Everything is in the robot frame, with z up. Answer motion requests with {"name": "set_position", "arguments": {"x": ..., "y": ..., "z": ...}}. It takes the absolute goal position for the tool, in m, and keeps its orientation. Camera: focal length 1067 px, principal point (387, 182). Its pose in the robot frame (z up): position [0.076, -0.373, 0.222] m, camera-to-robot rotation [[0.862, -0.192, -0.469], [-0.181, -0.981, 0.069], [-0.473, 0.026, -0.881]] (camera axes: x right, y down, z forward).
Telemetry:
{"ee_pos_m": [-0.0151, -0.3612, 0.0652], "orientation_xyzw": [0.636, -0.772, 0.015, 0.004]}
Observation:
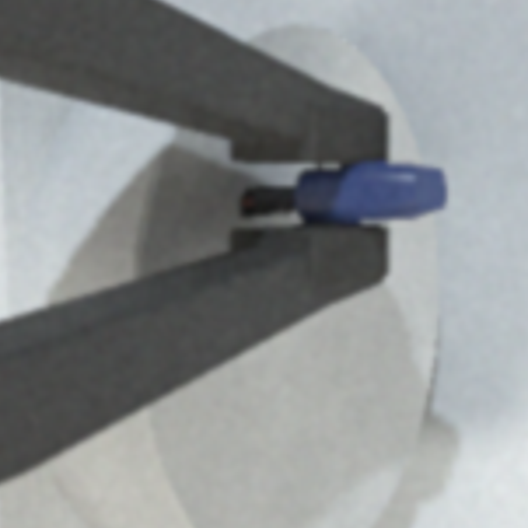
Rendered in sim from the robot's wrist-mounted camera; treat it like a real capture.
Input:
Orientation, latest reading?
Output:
[0.636, -0.772, 0.015, 0.004]

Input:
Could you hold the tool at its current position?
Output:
{"name": "set_position", "arguments": {"x": -0.0151, "y": -0.3612, "z": 0.0652}}
